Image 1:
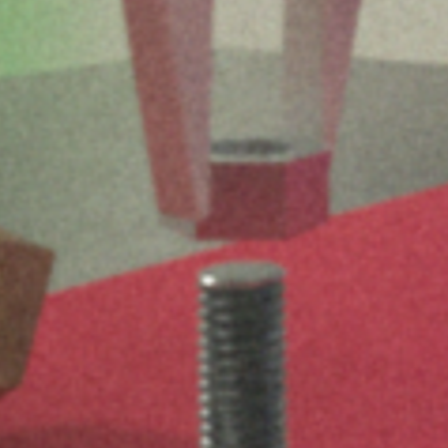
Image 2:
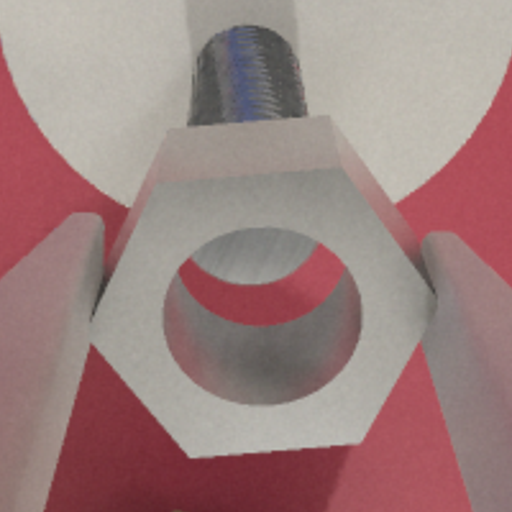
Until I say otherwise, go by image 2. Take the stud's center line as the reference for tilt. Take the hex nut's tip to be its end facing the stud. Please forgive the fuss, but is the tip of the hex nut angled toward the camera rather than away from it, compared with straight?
No

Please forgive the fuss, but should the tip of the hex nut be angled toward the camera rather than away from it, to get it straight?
Yes

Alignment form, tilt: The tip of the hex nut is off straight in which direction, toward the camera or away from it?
The tip is off straight by 2° away from the camera.

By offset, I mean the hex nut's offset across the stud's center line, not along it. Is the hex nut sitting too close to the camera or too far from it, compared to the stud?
Too close

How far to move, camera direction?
1.8 mm away from the camera.

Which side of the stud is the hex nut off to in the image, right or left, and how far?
Right, 1.2 mm
